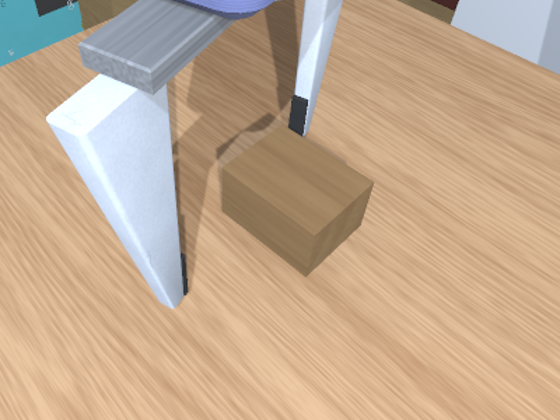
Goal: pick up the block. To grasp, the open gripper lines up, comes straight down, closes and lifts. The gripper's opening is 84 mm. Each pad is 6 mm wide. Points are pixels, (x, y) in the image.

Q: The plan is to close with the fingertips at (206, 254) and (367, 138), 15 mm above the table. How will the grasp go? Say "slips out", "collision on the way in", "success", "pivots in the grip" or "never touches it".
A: success
